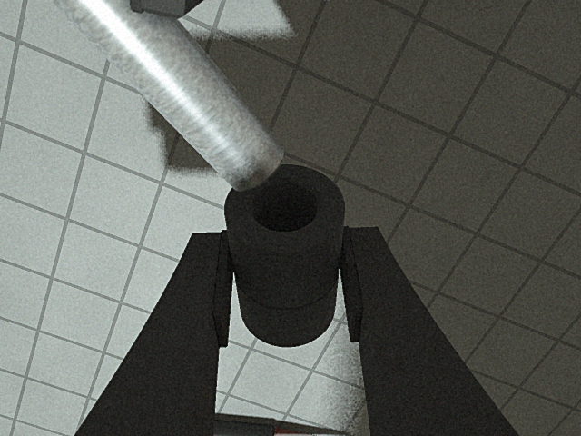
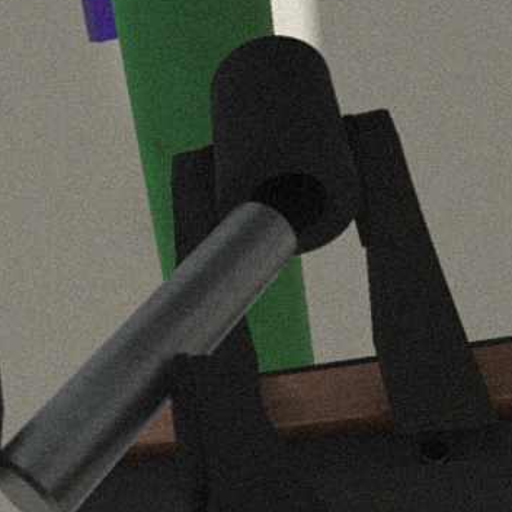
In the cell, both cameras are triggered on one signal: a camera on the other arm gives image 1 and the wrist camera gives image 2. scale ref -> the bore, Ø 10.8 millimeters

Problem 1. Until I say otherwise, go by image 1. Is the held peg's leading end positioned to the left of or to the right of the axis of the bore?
Left

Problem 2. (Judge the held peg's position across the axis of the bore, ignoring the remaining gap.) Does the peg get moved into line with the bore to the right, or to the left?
right

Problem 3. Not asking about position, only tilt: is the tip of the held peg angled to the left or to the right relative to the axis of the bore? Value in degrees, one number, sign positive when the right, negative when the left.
34

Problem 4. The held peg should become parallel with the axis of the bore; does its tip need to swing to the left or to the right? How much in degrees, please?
Left, 34°

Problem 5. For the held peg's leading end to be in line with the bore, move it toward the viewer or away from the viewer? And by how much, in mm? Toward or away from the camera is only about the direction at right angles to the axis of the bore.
Toward, 2 mm

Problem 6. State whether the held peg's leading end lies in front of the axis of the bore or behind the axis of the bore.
Behind

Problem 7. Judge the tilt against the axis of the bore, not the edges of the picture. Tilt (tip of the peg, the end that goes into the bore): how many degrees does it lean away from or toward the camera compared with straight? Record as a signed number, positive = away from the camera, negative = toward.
-10°

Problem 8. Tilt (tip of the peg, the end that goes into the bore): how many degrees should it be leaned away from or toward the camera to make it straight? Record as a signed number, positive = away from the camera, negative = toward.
10°
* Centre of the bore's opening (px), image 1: [284, 203]
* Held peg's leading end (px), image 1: [260, 169]
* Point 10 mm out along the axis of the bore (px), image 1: [283, 155]
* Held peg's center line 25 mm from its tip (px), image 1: [139, 35]
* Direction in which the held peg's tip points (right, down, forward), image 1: [0.57, 0.62, 0.54]
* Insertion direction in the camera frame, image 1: [0.01, 0.67, 0.74]
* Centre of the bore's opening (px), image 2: [288, 207]
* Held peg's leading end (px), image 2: [264, 231]
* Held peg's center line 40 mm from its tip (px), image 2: [74, 440]
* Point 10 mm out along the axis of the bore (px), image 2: [296, 256]
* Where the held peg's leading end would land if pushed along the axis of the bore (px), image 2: [261, 203]
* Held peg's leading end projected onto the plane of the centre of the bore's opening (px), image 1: [262, 196]
